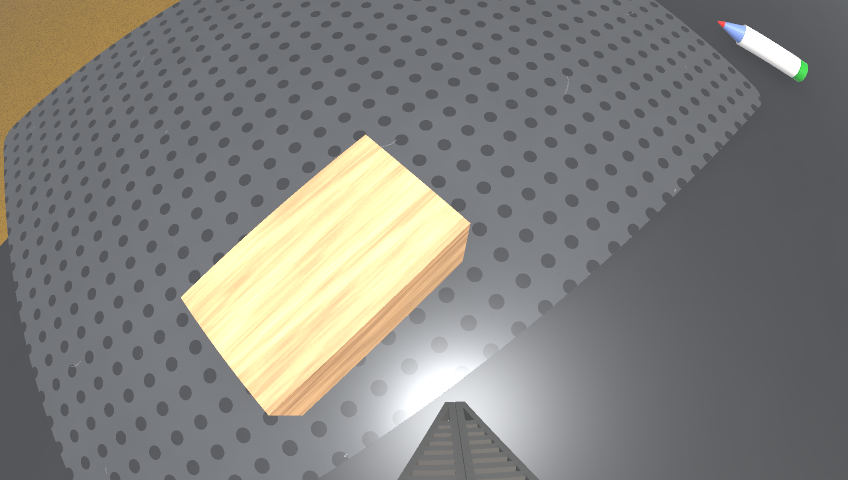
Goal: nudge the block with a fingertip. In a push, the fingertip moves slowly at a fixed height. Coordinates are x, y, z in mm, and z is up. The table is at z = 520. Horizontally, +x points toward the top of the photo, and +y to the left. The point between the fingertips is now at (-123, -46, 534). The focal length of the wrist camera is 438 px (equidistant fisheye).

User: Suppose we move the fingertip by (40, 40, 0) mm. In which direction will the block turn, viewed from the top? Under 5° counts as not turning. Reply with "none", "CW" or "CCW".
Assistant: none

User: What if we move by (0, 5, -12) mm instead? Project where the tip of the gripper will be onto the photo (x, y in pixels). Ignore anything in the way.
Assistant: (441, 406)
